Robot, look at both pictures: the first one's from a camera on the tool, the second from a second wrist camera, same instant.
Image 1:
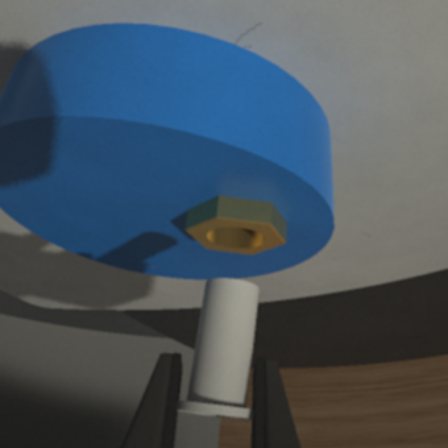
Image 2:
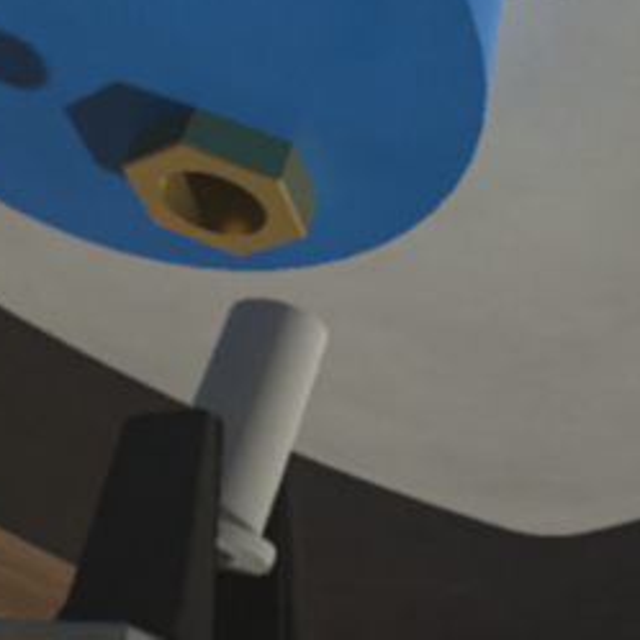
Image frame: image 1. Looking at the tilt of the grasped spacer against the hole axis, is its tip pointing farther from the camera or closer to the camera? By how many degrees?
0°

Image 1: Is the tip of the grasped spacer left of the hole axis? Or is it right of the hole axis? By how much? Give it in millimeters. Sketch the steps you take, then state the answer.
Tip at (232, 286), hole at (236, 238)
Gap along the axis ≈ 18.4 mm
Pushed straight in, it lands at (238, 214)
Its miss has a component of 0.4 px right
Scale that way ≈ 3.99 px/mm
Offset = 0.4 / 3.99 = 0.1 mm
Answer: right, 0.1 mm

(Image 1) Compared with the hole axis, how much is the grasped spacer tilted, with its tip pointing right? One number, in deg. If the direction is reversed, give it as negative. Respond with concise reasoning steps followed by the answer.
Tip at (232, 286)
30 mm back along its center line: (214, 415)
If it were straight, that would be at (220, 415)
The difference has a component of 5.6 px left
At about 5.05 px/mm, that's 5.6 / 5.05 = 1.1 mm
Its back end leans asin(1.1 / 30) = 2° that way, so its tip points right
Answer: 2

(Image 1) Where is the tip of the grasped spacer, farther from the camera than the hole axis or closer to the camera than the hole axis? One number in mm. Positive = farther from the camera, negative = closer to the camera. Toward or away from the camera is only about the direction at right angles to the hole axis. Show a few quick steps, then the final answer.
Image 1: tip at (232, 286), hole at (236, 238)
Image 2: tip at (278, 324), hole at (212, 204)
Let g be the gap along the axis, d the offset away from image 1's camera, and s the offset to the right in image 1
s ≈ 0.1 mm
In image 1 it looks 11.2 mm out along the axis: 0.93 g + 0.38 d = 11.2
In image 2 it looks 12.5 mm across the axis (right is positive): -0.8 d + 0.6 s = 12.5
Solving: g = 18.4 mm, d = -15.6 mm
Answer: -15.6
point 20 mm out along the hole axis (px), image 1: (229, 309)
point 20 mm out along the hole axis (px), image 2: (162, 326)
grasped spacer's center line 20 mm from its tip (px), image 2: (224, 468)
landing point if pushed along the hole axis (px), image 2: (316, 204)

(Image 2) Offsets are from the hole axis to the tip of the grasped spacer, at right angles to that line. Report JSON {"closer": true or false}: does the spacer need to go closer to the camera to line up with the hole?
{"closer": false}

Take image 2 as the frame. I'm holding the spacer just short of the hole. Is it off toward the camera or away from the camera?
It's off toward the camera.
